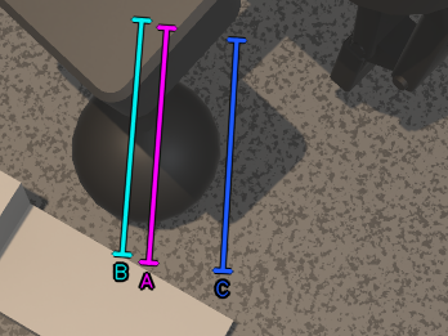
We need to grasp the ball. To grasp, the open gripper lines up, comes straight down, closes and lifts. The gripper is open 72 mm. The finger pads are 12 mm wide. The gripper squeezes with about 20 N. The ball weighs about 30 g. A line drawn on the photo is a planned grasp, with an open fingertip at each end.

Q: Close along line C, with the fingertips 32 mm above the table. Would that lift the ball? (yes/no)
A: no
